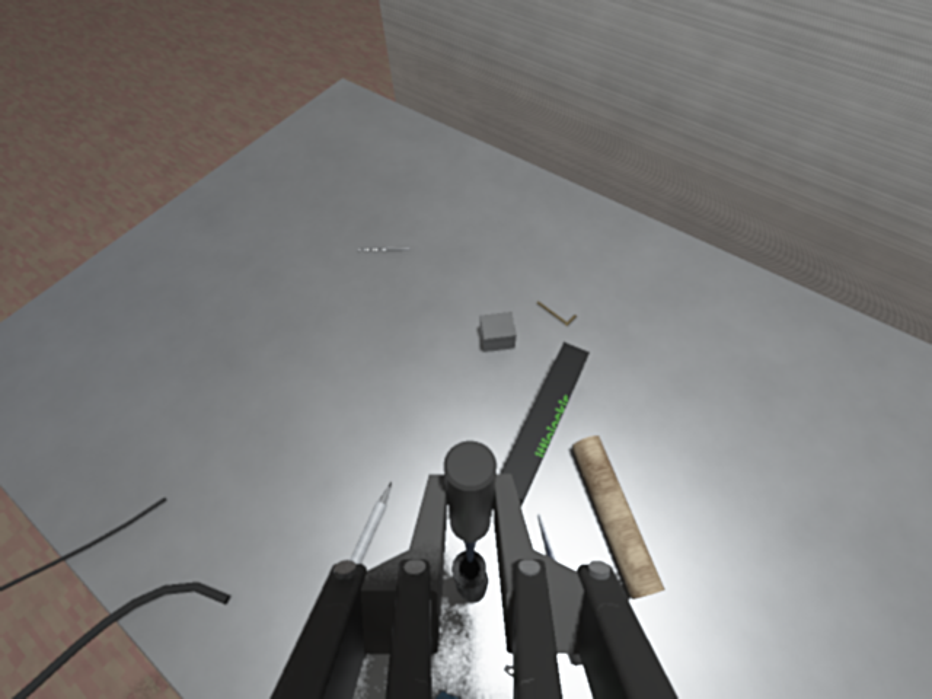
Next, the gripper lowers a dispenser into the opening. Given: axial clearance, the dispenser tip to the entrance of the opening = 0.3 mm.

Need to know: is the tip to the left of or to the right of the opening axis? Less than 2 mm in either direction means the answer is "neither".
neither
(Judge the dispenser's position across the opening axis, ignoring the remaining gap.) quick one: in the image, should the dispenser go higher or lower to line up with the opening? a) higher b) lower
b
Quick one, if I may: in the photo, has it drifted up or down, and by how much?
Up, 3.5 mm
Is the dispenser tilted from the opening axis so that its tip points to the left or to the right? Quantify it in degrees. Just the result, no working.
left, 1°
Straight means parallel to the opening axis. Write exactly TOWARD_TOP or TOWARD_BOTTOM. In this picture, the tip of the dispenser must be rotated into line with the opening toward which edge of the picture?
TOWARD_TOP
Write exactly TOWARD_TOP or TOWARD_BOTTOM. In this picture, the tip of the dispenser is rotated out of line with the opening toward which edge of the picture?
TOWARD_BOTTOM
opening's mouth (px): (469, 568)
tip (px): (470, 559)
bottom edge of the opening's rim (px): (469, 580)
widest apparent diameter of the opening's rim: 24 px
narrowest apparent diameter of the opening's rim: 22 px
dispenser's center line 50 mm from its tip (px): (470, 521)
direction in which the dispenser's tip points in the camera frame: [0.01, 0.61, 0.79]
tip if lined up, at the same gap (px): (469, 568)
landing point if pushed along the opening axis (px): (470, 559)
